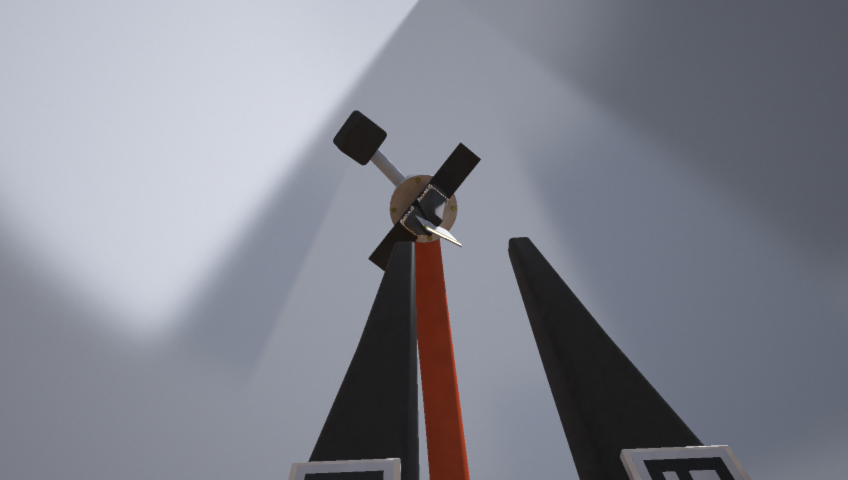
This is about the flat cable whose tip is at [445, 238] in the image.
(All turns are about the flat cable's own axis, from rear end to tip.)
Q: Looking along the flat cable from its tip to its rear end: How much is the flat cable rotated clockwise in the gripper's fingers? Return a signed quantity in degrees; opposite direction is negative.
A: -11

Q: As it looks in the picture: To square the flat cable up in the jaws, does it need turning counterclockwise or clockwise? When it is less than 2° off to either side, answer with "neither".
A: Clockwise
